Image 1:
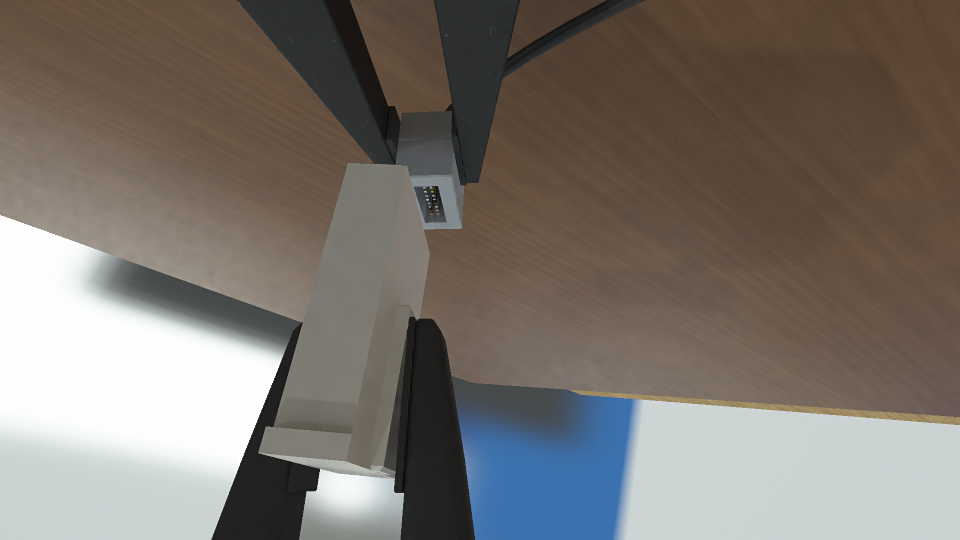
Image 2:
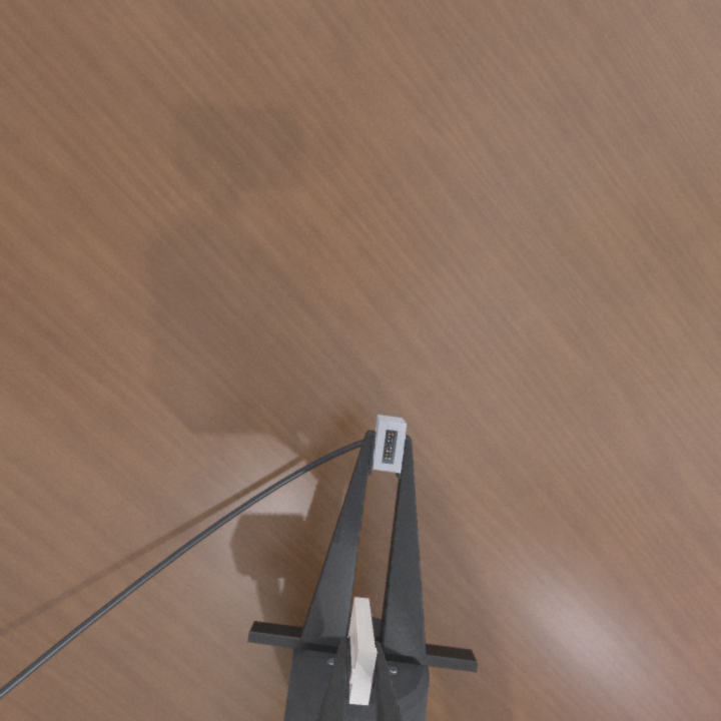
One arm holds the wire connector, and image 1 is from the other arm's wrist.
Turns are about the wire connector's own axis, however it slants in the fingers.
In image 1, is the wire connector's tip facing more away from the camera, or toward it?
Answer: Away

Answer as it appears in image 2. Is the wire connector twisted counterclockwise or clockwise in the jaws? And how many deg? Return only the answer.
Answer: Clockwise, 2 deg
